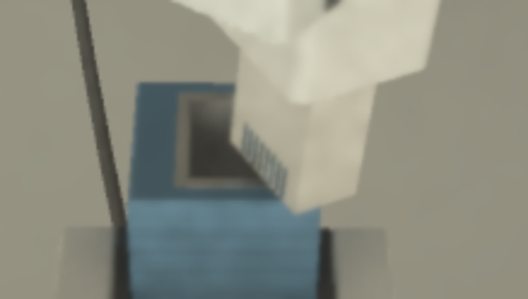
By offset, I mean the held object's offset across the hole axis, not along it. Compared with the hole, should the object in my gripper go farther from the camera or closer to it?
It should go farther from the camera.

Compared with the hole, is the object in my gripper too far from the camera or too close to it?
It's too close to the camera.

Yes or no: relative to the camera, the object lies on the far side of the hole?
No

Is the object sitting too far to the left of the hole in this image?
No

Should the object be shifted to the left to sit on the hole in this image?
Yes

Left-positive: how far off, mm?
-7 mm

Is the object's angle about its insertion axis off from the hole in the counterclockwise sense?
Yes.

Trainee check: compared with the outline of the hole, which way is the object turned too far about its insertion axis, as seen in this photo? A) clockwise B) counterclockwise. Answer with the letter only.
B

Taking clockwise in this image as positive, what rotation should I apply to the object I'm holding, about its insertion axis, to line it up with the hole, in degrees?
+30°

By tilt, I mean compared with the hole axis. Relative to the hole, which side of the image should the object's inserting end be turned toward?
Right

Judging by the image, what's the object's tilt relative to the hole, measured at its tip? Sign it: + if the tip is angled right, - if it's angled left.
-5°

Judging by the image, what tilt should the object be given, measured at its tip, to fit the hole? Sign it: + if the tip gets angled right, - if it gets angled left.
5°
